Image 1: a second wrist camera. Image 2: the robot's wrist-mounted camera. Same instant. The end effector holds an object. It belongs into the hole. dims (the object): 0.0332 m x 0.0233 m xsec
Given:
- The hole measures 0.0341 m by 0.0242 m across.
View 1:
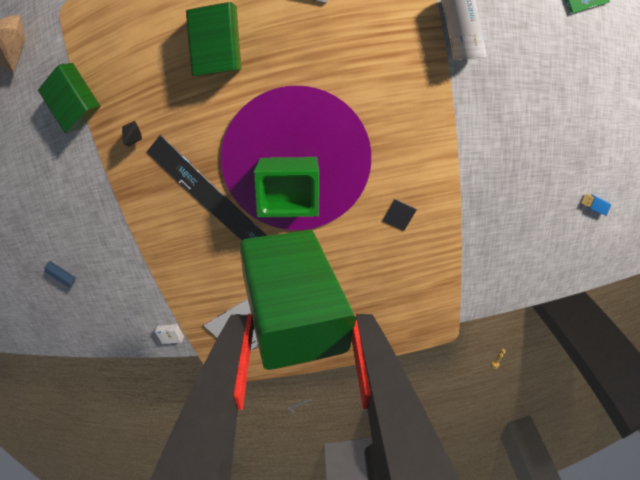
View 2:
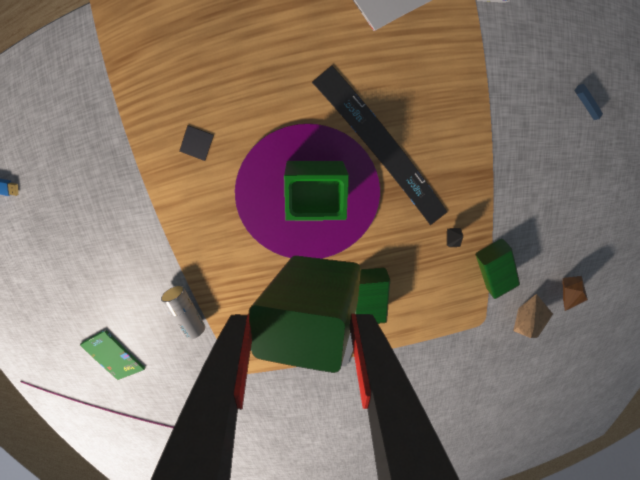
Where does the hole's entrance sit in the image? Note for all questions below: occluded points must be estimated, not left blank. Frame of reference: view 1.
(287, 194)

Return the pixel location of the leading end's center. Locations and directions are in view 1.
(278, 255)

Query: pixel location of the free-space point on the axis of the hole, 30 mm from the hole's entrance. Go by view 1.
(285, 211)

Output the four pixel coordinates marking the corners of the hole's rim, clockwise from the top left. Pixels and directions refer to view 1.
(261, 178), (311, 177), (311, 210), (263, 211)

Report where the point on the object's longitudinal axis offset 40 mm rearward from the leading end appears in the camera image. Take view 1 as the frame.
(301, 324)

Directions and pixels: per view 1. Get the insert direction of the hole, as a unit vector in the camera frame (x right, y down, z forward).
[-0.05, -0.47, 0.88]

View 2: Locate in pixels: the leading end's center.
(323, 281)

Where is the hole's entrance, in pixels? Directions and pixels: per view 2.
(316, 198)

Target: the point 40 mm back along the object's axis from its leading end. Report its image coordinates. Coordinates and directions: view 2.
(301, 326)

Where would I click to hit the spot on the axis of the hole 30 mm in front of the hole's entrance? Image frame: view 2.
(318, 215)

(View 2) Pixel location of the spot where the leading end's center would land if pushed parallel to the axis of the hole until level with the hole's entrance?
(316, 206)

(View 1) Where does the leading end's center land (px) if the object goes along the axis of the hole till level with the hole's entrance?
(286, 186)

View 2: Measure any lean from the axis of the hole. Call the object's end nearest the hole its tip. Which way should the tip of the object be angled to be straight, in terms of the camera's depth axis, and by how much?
Toward the camera, 12°

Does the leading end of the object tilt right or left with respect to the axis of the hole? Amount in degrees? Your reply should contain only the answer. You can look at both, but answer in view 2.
Right, 14°

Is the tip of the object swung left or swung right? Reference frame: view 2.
It's swung right.

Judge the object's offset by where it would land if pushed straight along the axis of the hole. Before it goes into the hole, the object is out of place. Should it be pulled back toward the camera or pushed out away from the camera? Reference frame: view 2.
Pulled back

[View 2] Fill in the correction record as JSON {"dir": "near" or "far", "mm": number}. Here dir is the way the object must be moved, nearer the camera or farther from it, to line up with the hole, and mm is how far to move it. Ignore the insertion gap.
{"dir": "near", "mm": 5.9}

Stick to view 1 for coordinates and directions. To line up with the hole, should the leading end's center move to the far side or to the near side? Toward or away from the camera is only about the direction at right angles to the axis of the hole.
Far side
